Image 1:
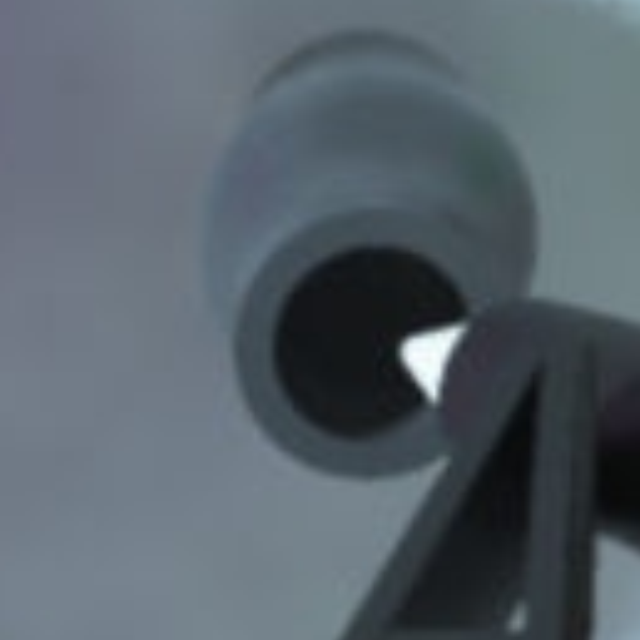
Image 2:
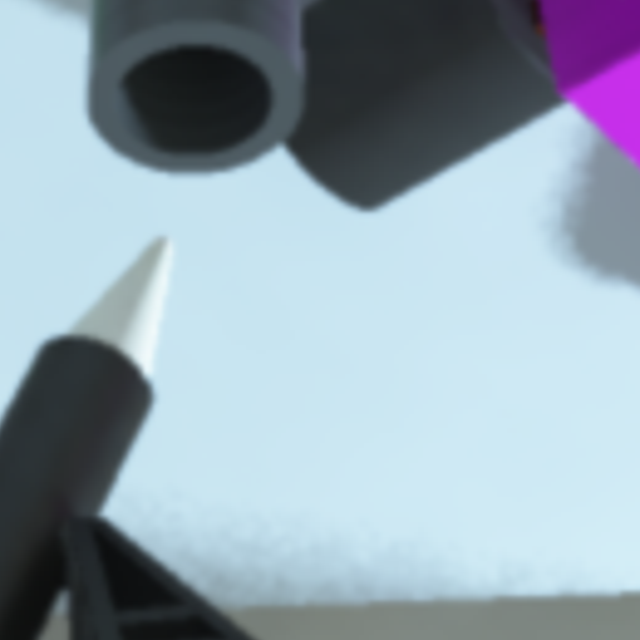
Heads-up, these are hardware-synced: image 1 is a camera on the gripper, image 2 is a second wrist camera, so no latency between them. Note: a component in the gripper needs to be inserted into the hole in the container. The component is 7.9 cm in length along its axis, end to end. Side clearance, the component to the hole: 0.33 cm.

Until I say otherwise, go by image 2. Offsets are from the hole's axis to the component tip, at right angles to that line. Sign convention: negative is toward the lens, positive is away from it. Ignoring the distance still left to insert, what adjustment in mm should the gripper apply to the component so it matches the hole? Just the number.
-2.9
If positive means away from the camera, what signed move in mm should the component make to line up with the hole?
-2.9 mm
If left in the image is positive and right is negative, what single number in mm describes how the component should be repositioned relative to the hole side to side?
-2.9 mm
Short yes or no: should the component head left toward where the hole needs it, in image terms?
No
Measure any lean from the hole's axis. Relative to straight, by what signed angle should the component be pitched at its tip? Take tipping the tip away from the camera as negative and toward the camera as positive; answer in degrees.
-2°
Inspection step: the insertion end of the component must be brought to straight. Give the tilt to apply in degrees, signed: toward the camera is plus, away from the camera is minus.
-2°
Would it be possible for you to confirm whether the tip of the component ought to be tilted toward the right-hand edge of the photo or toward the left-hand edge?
It ought to be tilted toward the left-hand edge.
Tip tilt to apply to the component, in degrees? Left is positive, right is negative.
+21°
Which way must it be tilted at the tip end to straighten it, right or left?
left
